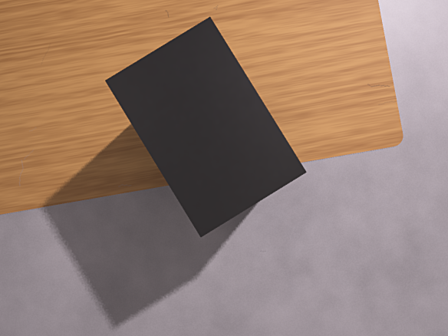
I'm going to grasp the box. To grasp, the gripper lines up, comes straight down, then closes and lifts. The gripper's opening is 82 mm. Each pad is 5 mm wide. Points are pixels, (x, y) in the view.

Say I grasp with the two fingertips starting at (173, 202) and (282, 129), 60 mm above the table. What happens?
It's held firmly, and lifts cleanly.
